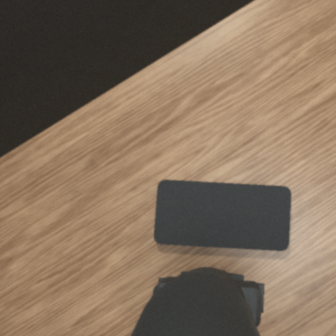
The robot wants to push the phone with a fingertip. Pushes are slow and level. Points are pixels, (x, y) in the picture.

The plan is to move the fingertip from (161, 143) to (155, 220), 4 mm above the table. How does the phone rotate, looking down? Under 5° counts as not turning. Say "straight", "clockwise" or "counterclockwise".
counterclockwise

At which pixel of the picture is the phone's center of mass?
(223, 215)

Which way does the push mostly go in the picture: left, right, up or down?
down
